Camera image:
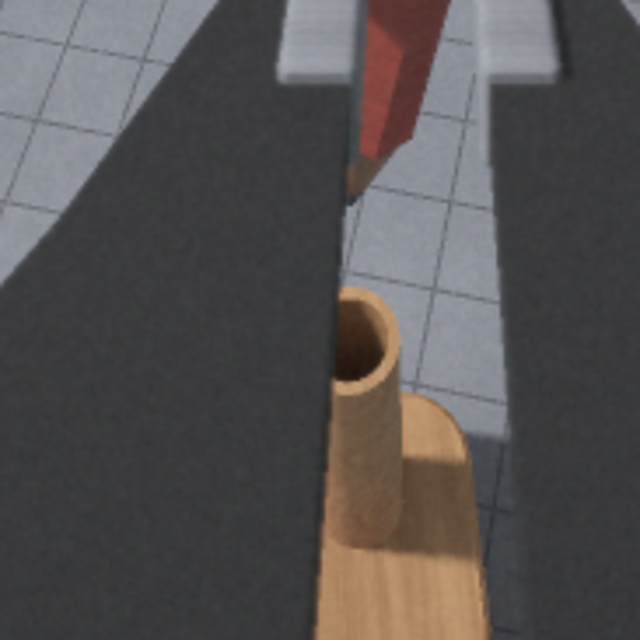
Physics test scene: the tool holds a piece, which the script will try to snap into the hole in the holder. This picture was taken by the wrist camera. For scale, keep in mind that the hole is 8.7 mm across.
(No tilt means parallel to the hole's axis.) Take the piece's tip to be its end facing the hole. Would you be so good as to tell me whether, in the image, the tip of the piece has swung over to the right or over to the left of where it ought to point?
It has swung 10° over to the left.
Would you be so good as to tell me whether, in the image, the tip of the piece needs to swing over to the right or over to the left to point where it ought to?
It needs to swing 10° over to the right.
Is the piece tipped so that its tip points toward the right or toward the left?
Its tip points toward the left.
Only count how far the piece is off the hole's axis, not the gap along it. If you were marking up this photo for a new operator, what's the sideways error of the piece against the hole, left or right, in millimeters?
Right, 1.0 mm
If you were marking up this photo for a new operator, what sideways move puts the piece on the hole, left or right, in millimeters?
Left, 1.0 mm
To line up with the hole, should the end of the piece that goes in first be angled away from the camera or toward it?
away
